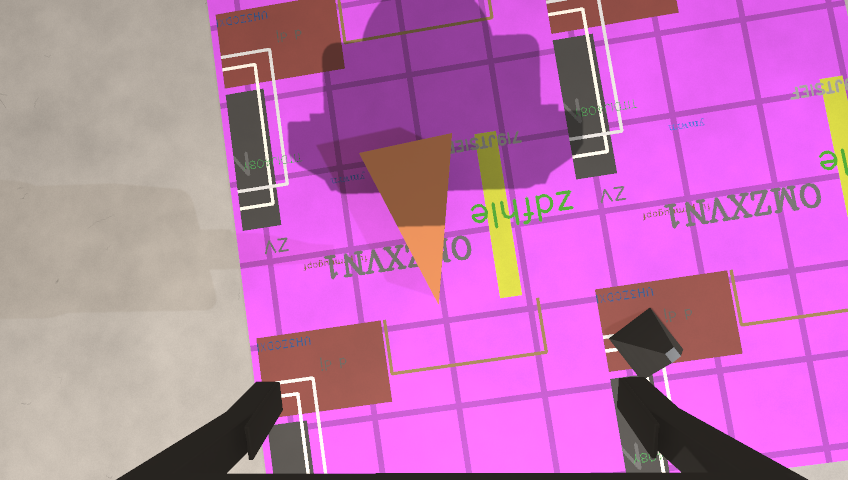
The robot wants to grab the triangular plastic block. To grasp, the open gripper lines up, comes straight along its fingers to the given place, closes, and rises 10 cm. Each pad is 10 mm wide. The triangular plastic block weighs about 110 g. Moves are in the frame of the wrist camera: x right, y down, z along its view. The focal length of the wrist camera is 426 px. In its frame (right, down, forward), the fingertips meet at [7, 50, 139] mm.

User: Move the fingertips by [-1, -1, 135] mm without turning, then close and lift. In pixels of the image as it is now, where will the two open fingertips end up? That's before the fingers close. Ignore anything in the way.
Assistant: [349, 318] and [519, 314]

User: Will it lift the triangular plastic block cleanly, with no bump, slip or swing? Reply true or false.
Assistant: false

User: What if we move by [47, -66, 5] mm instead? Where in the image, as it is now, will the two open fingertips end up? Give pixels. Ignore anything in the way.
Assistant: [423, 198] and [753, 188]

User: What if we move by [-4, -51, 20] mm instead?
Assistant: [290, 242] and [582, 234]
